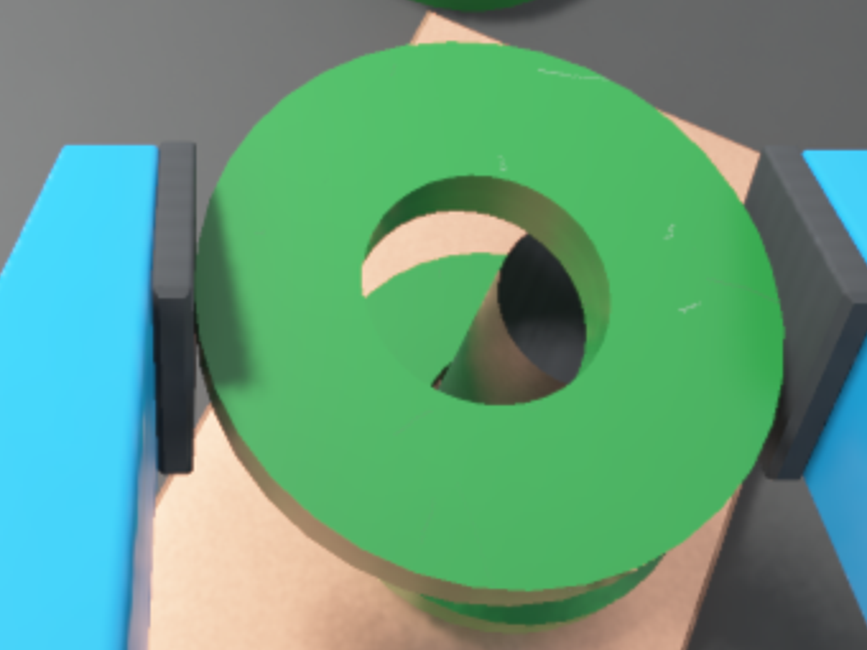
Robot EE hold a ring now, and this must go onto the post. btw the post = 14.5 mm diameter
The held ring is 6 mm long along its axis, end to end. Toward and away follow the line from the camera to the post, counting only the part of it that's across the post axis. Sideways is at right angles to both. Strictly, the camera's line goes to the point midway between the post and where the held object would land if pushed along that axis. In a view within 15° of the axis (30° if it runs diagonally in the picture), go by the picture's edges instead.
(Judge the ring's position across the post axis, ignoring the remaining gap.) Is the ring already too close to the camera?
Yes
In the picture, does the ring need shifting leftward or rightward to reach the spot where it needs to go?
It needs shifting rightward.
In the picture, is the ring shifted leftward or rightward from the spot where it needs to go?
It's shifted leftward.
